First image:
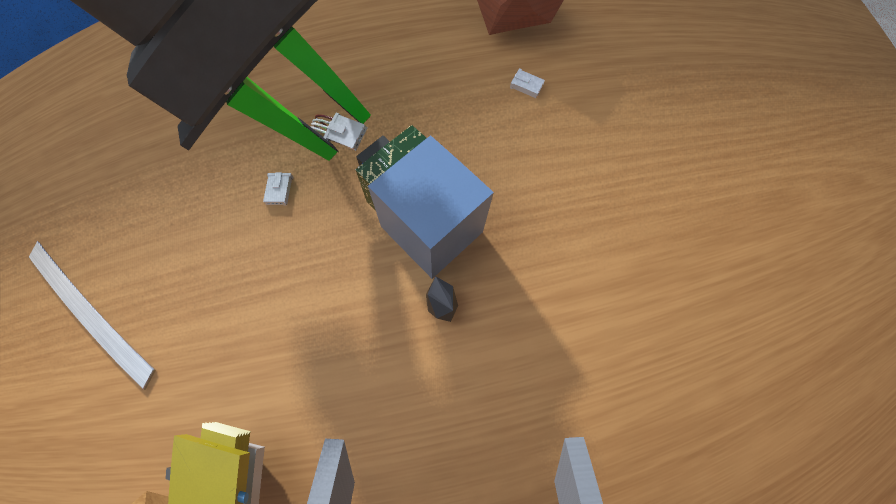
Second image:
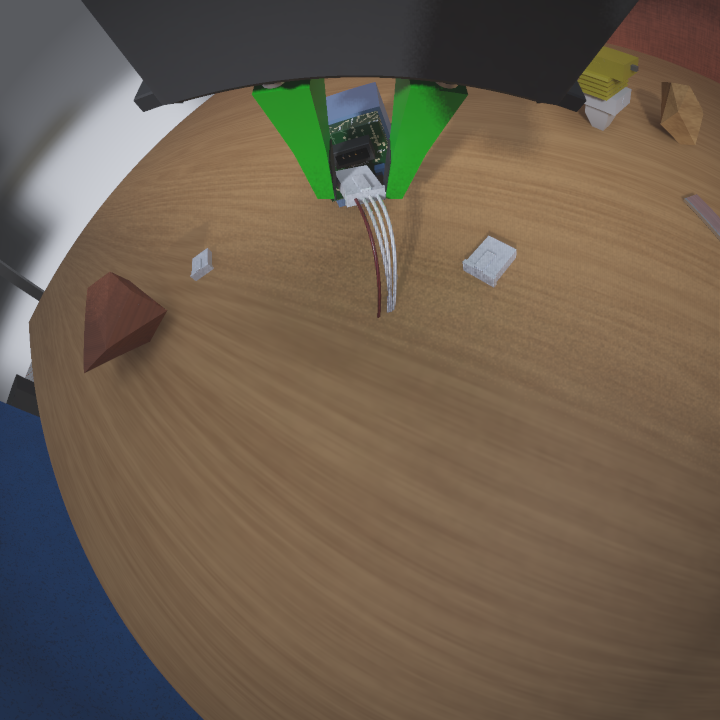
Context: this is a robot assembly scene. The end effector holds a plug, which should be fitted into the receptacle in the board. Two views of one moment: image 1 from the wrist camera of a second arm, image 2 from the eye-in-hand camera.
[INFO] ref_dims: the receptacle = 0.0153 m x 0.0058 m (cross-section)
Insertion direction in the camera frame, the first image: [0.70, 0.69, -0.19]
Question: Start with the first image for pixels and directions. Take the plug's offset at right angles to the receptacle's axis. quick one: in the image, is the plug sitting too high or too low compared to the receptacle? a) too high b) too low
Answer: a
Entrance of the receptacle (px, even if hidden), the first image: (370, 149)
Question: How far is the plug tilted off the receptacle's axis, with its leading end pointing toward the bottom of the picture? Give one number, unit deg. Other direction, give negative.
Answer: -19
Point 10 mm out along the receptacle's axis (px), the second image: (352, 167)
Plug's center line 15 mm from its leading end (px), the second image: (361, 190)
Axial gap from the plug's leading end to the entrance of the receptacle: 11.2 mm
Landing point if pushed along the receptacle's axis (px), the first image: (373, 149)
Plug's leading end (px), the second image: (350, 173)
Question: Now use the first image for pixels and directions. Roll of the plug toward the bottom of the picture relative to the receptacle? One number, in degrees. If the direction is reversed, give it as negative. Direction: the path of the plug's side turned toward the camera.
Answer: 18
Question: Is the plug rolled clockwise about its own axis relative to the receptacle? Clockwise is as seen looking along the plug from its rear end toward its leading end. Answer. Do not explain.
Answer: Yes
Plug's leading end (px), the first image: (360, 137)
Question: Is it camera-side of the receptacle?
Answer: No.
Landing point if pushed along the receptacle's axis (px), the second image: (350, 160)
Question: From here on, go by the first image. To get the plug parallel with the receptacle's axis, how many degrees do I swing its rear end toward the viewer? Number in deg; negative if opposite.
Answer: -1
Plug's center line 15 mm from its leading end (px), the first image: (339, 129)
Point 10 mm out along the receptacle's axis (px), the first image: (359, 139)
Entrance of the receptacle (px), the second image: (352, 156)
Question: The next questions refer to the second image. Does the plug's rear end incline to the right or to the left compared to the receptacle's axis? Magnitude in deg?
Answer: Right, 19 deg
